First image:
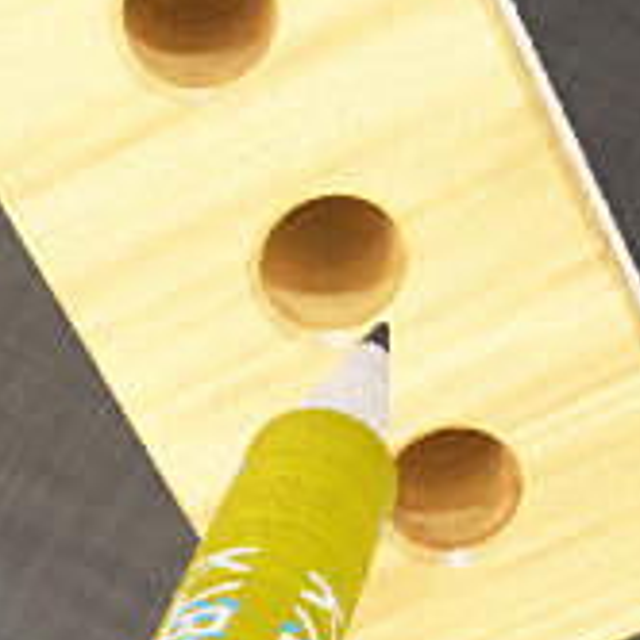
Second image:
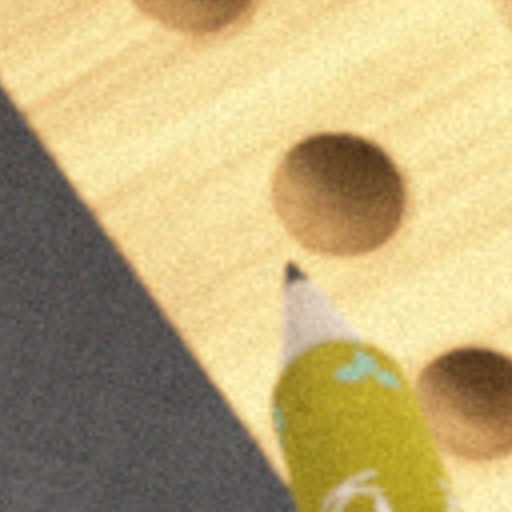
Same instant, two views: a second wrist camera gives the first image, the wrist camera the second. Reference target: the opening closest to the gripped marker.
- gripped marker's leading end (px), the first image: [383, 328]
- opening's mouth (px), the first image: [334, 269]
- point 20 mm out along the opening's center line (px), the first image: [356, 374]
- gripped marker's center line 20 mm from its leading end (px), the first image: [336, 437]
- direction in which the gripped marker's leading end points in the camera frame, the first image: [0.27, -0.53, 0.81]
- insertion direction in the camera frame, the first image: [0.00, -0.56, 0.83]
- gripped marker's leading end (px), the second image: [290, 266]
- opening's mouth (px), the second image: [337, 200]
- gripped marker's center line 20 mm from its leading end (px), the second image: [327, 366]
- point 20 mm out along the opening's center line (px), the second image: [311, 292]
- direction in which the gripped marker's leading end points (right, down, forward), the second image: [-0.27, -0.53, 0.80]
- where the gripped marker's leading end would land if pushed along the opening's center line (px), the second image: [307, 207]
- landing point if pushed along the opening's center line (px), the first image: [367, 261]
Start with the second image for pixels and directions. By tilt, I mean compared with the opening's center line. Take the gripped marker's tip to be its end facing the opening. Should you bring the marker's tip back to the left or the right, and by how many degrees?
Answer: The right, 15°
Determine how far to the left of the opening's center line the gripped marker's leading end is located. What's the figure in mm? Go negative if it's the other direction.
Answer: 2.3
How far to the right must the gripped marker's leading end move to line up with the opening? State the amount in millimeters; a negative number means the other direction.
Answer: 2.3
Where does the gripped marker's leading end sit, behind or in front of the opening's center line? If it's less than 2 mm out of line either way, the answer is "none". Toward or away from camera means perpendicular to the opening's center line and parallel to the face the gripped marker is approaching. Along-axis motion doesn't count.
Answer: none
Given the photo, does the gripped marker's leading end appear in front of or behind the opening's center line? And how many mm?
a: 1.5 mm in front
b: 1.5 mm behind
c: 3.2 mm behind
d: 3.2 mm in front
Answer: b
